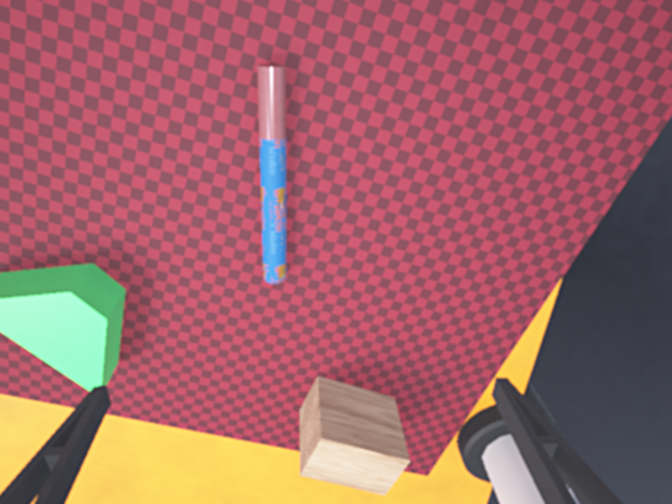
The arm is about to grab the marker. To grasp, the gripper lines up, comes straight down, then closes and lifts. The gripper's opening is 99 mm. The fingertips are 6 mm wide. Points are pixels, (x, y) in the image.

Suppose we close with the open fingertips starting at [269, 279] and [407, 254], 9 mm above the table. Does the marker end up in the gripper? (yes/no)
no
